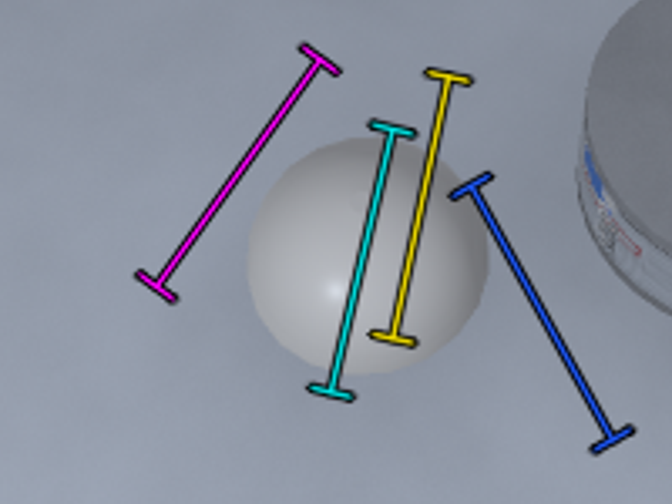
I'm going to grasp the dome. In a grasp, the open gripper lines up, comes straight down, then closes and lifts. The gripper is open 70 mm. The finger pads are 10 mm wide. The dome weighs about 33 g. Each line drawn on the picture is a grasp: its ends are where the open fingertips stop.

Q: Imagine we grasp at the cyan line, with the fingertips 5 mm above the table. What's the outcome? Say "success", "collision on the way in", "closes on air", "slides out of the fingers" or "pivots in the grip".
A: success
